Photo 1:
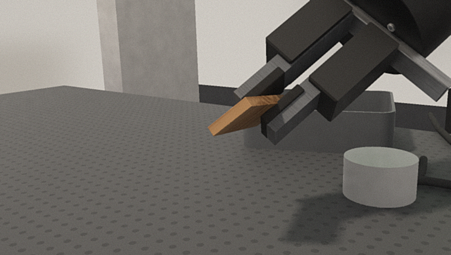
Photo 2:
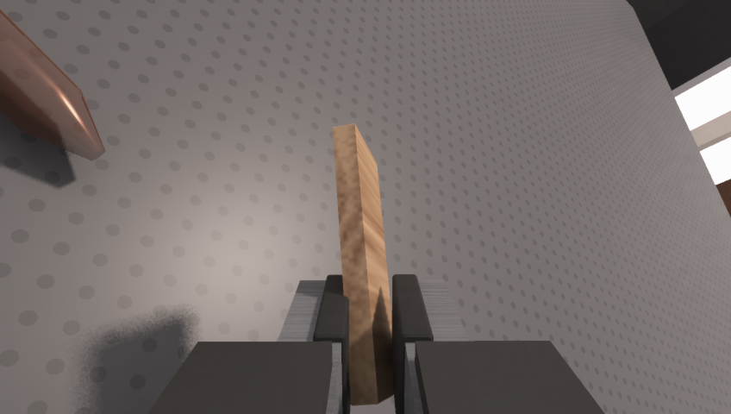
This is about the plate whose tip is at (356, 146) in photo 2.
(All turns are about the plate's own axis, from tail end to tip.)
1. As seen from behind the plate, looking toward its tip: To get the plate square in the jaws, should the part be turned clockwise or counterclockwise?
clockwise
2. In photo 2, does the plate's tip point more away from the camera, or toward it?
away
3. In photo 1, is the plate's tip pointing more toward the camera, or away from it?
toward
